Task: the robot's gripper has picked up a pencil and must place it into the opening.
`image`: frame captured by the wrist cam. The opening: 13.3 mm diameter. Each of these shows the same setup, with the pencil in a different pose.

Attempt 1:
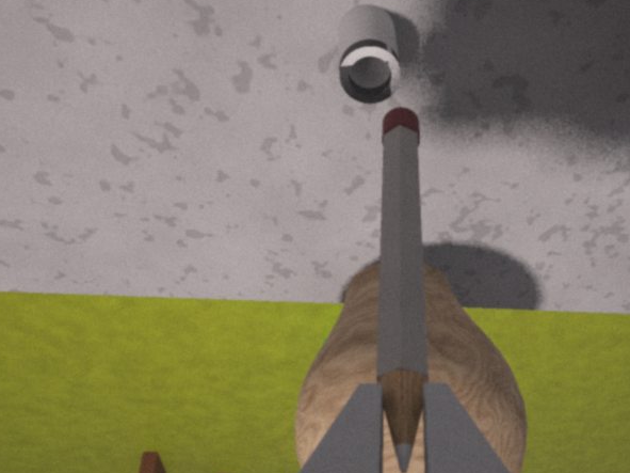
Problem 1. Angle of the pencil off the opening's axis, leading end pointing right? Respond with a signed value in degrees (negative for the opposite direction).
3.9

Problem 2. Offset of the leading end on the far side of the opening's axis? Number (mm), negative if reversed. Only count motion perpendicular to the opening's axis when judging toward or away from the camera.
-1

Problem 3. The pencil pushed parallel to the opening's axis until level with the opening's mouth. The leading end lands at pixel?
(394, 71)

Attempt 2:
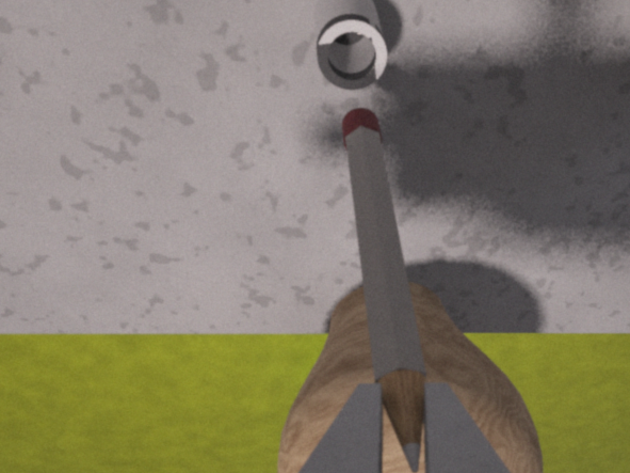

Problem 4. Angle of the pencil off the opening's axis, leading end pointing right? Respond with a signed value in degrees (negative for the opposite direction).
0.0

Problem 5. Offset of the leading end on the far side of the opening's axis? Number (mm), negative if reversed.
14

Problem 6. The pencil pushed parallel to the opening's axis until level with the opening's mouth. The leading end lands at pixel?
(357, 104)

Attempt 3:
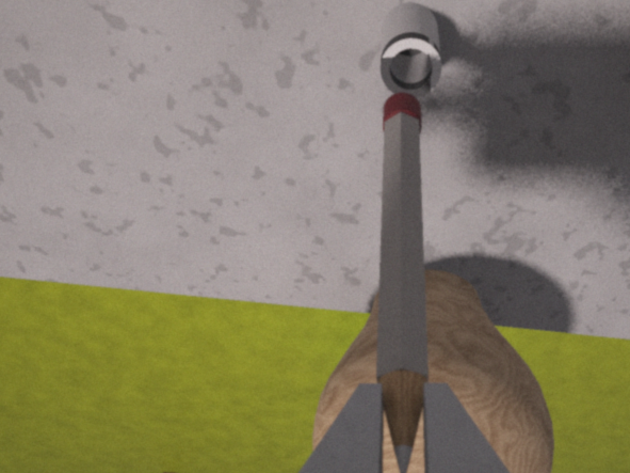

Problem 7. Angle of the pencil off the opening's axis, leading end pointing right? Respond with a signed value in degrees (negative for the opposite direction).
0.2

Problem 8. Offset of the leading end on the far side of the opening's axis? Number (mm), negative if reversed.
-3

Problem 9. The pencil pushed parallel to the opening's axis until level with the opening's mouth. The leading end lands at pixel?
(401, 60)

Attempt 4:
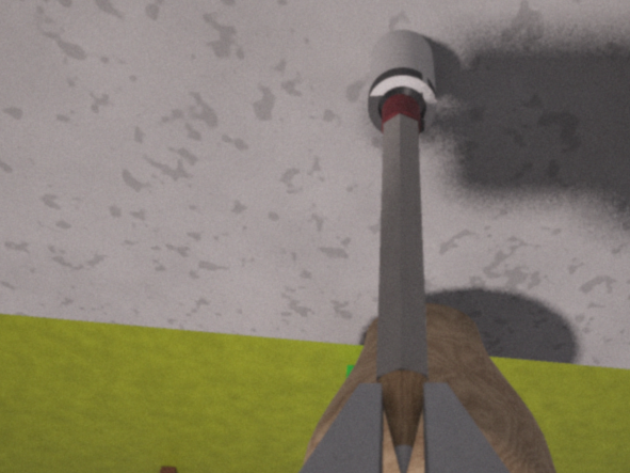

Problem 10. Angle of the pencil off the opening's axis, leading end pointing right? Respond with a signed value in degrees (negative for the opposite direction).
0.1

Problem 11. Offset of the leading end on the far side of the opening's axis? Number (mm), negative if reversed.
0

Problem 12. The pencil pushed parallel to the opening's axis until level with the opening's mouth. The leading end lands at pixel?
(401, 109)

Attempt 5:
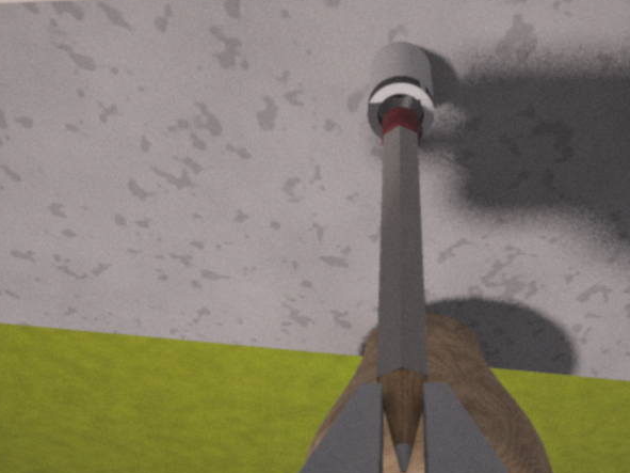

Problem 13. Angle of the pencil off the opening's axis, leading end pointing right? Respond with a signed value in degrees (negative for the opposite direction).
0.0

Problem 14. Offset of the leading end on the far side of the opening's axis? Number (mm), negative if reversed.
0

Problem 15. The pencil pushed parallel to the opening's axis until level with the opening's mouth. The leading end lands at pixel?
(400, 115)

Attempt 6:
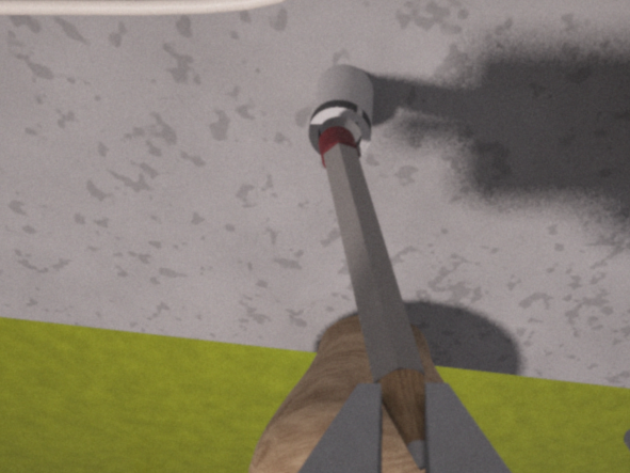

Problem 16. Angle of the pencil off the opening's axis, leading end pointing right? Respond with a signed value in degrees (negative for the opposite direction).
-10.8

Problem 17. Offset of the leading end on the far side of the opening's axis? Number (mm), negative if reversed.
-6

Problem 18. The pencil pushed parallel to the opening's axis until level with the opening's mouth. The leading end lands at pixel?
(339, 119)

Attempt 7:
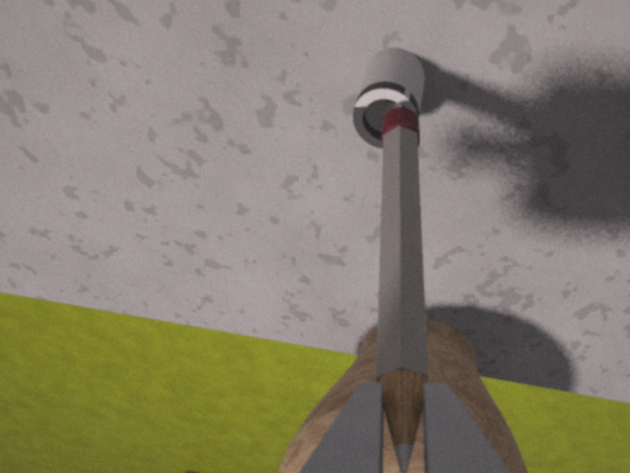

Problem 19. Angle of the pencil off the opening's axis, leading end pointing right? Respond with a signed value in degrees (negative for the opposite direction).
-5.8

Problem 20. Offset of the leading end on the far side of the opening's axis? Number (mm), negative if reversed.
-3

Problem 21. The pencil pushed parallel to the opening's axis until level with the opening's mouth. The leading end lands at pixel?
(402, 114)

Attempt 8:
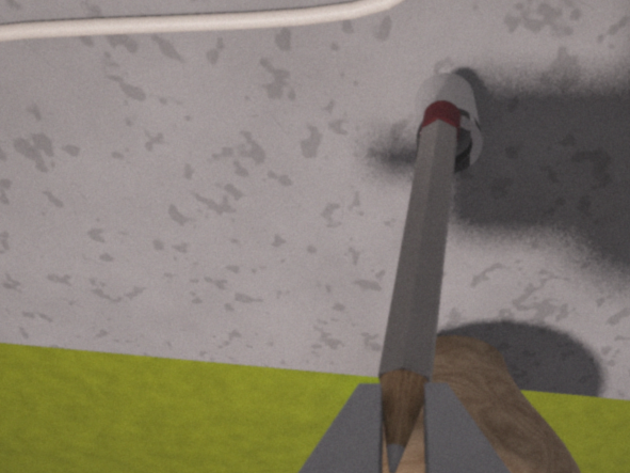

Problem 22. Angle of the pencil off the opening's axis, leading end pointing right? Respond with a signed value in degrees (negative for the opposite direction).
7.7

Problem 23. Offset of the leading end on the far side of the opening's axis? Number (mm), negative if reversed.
-10

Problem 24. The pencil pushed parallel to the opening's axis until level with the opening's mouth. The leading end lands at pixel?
(442, 114)
